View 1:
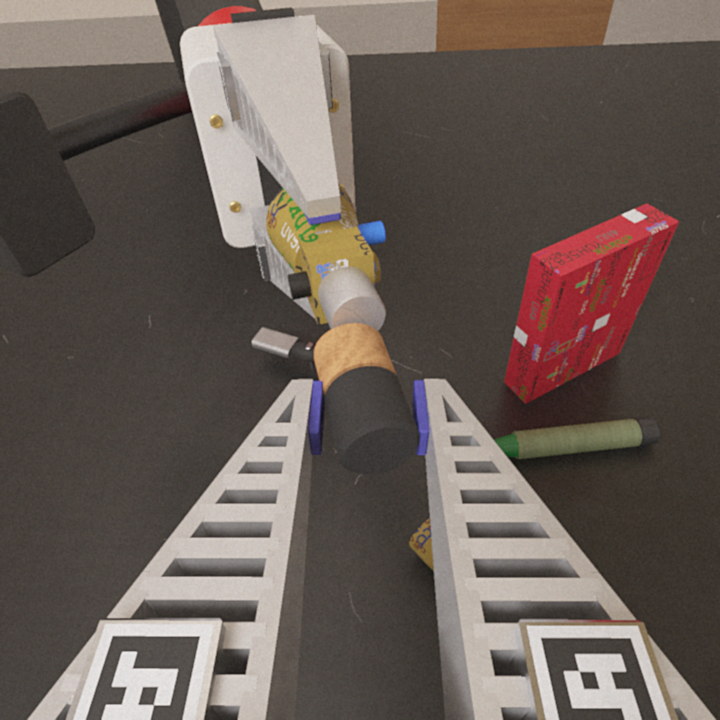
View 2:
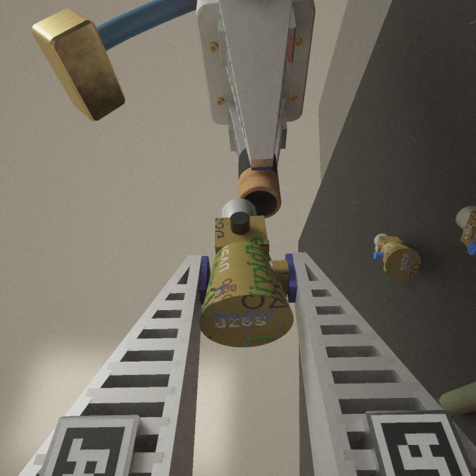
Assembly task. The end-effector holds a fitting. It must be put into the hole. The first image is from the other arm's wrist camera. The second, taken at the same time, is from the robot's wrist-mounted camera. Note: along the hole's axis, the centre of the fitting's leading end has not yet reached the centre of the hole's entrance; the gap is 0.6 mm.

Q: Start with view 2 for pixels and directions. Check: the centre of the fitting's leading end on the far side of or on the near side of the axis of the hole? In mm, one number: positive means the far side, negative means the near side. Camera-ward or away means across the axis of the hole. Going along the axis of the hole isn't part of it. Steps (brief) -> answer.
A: View 2: tip at [238, 211], hole at [259, 204]
View 1: tip at [358, 319], hole at [348, 349]
Let g be the gap along the axis, d the offset away from view 2's camera, and s the offset to the right in view 2
s ≈ -8.9 mm
In view 2 it looks 2.4 mm out along the axis: 0.66 g + 0.75 d + 0.03 s = 2.4
In view 1 it looks 4.6 mm across the axis (right is positive): 0.98 d - 0.17 s = 4.6
Solving: g = 0.5 mm, d = 3.2 mm
Answer: 3.2
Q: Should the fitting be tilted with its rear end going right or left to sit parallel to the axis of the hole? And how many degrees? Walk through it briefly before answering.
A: Tip at [238, 211]
50 mm back along its center line: [245, 309]
If it were straight, that would be at [237, 314]
The difference has a component of 7.9 px right
At about 3.08 px/mm, that's 7.9 / 3.08 = 2.6 mm
Its rear end leans asin(2.6 / 50) = 3° that way, so its tip points left
Answer: Left, 3 deg
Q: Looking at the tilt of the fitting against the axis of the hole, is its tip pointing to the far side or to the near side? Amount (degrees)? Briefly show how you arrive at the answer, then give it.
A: Tip at [238, 211]
50 mm back along its center line: [245, 309]
If it were straight, that would be at [237, 314]
The difference has a component of 4.5 px to the near side
At about 1.62 px/mm, that's 4.5 / 1.62 = 2.8 mm
Its rear end leans asin(2.8 / 50) = 3° that way, so its tip points to the far side
Answer: Far side, 3 deg
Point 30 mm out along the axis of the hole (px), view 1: [327, 282]
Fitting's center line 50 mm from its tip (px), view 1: [314, 228]
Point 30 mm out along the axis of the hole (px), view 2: [262, 259]
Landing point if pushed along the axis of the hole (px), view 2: [238, 210]
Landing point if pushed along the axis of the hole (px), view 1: [359, 321]
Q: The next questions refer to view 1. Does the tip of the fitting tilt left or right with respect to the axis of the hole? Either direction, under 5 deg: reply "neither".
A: neither
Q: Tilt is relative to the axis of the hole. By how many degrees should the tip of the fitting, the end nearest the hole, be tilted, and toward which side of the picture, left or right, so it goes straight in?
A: 4° to the left
